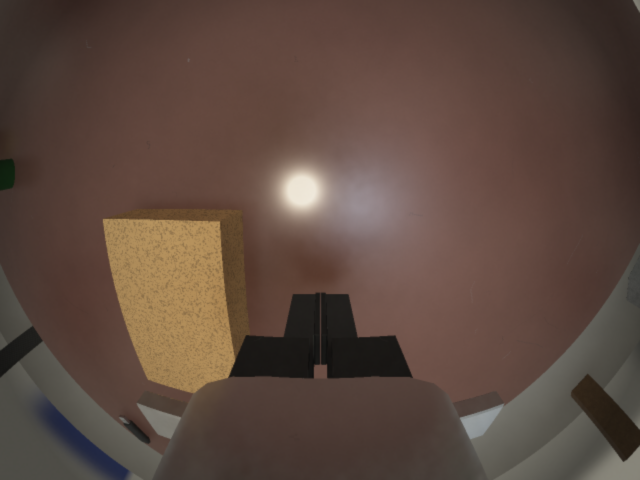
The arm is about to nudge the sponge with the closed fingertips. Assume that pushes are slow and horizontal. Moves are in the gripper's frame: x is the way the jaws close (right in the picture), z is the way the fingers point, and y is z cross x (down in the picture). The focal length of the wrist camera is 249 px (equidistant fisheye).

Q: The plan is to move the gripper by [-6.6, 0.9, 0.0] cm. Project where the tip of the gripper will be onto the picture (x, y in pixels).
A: [195, 315]

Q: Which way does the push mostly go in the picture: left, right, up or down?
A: left

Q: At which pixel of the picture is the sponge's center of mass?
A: [182, 309]

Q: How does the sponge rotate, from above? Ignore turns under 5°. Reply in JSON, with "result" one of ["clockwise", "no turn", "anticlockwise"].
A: {"result": "no turn"}
